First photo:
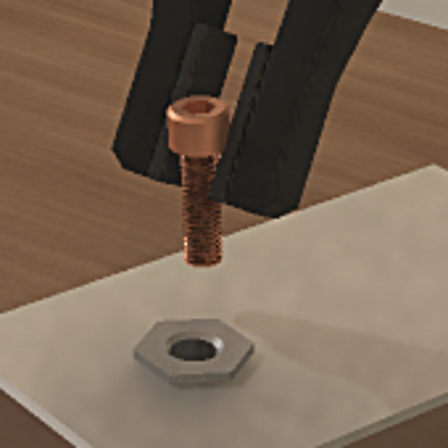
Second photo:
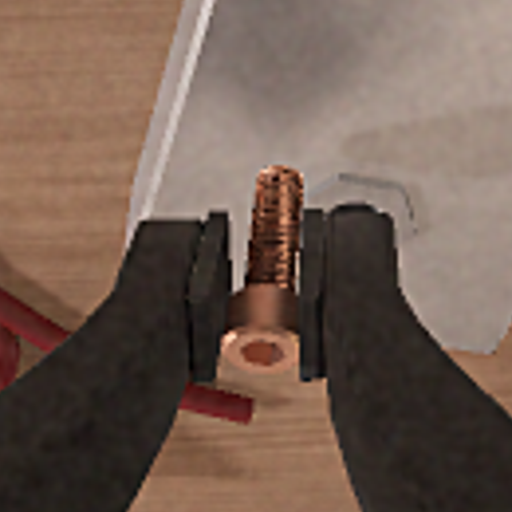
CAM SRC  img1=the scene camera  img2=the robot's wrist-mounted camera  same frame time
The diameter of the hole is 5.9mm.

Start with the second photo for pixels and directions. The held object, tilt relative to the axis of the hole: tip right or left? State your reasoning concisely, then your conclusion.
Tip at (280, 179)
20 mm back along its center line: (263, 344)
If it were straight, that would be at (276, 342)
The difference has a component of 12.4 px left
At about 10.89 px/mm, that's 12.4 / 10.89 = 1.1 mm
Its tail end leans asin(1.1 / 20) = 3° that way, so its tip points right
Final answer: Right

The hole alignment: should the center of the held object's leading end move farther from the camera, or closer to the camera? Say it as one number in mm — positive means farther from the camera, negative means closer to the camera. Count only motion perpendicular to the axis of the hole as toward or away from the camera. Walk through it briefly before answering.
The second photo: tip at (280, 179), hole at (353, 223)
The first photo: tip at (203, 259), hole at (193, 346)
Let g be the gap along the axis, d the offset away from the second photo's camera, and s the offset to the right in the second photo
s ≈ -7.8 mm
In the second photo it looks -4.7 mm out along the axis: 0.77 g + 0.64 d + 0.02 s = -4.7
In the first photo it looks 10.7 mm out along the axis: 0.86 g - 0.41 d - 0.3 s = 10.7
Solving: g = 4.0 mm, d = -11.9 mm
Final answer: +11.9

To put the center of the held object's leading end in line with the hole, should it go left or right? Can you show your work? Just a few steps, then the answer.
Tip at (280, 179), hole at (353, 223)
Gap along the axis ≈ 4.1 mm
Pushed straight in, it lands at (281, 150)
Its miss has a component of 72.5 px left
Scale that way ≈ 9.28 px/mm
Offset = 72.5 / 9.28 = 7.8 mm
Final answer: Right

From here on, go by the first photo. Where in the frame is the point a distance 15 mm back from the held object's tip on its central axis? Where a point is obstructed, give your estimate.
(200, 151)

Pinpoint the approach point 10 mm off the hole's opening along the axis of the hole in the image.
(196, 273)

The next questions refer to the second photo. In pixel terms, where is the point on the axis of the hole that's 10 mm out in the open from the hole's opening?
(355, 296)

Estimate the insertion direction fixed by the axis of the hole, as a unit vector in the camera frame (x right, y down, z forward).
[-0.04, -0.71, 0.70]

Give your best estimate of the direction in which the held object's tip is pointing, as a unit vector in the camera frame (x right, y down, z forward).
[0.02, -0.72, 0.69]

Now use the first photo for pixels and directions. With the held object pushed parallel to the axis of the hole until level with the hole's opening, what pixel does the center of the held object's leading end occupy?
(202, 288)
